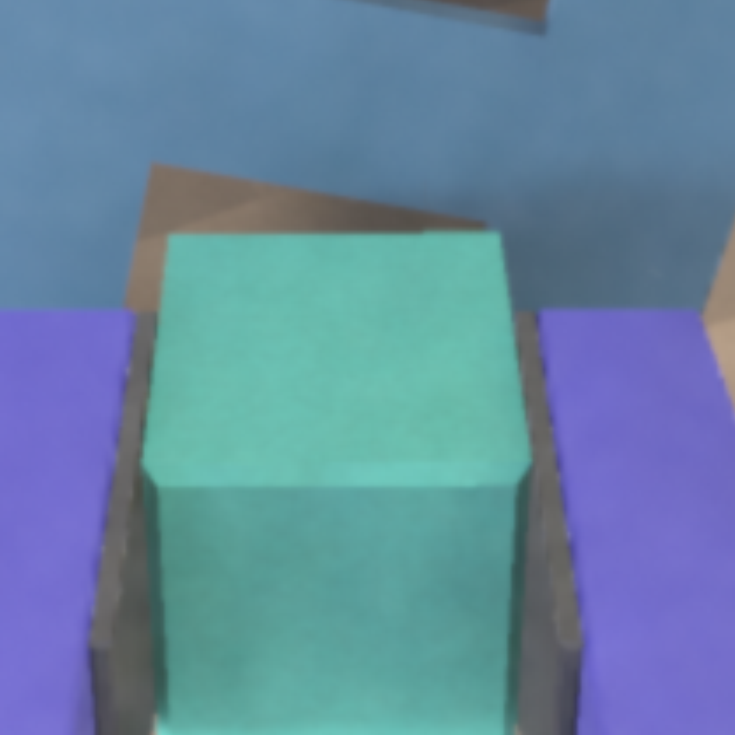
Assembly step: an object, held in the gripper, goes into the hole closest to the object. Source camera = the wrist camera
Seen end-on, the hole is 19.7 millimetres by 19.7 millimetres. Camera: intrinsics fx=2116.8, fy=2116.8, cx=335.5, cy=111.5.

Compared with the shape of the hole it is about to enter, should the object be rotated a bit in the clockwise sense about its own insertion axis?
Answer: Yes

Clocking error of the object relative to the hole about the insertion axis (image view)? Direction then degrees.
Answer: CCW 12 deg

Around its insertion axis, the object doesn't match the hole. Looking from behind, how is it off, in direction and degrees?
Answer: Counter-clockwise by 12°

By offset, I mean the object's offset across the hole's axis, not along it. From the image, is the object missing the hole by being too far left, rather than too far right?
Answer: No

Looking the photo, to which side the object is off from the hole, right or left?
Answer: Right

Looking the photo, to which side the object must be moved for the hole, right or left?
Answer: Left
